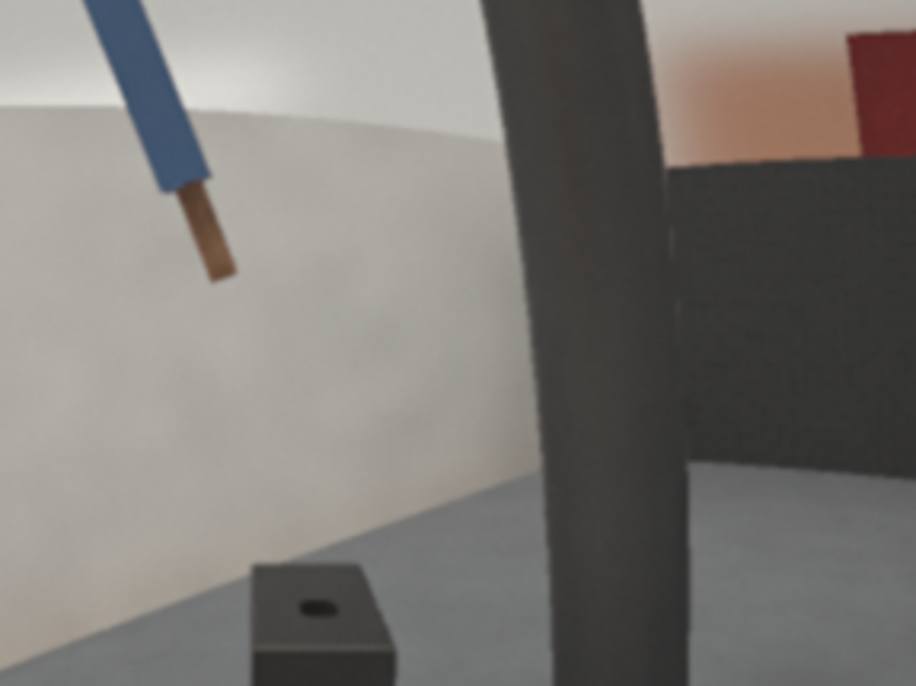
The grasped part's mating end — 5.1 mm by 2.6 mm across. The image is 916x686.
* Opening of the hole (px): (318, 608)
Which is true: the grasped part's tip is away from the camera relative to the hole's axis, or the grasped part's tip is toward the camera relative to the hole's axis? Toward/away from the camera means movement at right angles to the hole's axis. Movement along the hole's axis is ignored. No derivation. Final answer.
Away
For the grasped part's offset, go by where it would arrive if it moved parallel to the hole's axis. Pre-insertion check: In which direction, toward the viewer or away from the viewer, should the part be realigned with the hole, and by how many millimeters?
Toward the viewer, 8.2 mm
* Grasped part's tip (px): (224, 277)
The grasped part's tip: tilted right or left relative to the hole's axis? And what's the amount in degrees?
Right, 20°
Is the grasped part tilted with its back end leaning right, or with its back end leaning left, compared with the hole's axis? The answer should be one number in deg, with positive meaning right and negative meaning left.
-20
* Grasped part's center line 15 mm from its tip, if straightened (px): (224, 115)
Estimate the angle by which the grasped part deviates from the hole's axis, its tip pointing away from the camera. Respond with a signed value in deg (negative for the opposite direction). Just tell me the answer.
7
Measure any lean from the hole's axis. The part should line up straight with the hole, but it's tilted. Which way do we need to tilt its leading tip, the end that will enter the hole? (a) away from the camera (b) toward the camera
b
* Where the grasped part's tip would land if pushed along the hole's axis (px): (226, 583)
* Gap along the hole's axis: 28.5 mm
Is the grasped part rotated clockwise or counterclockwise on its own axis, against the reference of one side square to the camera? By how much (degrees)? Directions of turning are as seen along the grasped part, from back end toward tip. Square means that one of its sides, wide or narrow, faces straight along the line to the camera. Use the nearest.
Clockwise, 1°
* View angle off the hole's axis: 74°
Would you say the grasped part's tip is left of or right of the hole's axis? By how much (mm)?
Left, 8.4 mm
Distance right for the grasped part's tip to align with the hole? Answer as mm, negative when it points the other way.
8.4
